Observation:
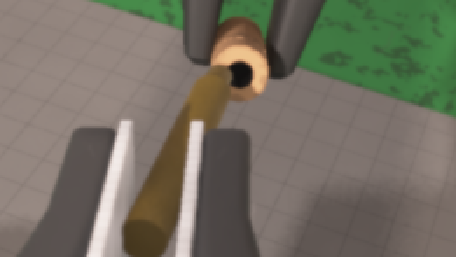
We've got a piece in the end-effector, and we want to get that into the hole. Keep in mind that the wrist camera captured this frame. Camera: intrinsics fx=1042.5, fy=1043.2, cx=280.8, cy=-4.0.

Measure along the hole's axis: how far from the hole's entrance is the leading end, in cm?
Unclear when looking along the axis: roughly 0.00 to 0.70 cm. A look from the side would help.

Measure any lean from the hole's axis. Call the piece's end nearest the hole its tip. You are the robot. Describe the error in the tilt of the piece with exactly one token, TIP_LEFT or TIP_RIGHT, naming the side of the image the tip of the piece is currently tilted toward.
TIP_RIGHT

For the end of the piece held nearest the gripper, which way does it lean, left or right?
left

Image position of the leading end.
[219, 75]

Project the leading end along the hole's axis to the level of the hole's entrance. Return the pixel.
[219, 74]

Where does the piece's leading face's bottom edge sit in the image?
[220, 86]

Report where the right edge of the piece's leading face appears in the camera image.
[231, 75]

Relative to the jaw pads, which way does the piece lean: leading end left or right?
right

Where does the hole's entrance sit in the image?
[239, 74]

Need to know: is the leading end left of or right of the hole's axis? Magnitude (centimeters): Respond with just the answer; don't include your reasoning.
0.30 cm left

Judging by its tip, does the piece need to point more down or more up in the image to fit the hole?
down

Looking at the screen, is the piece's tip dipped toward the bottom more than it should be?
No
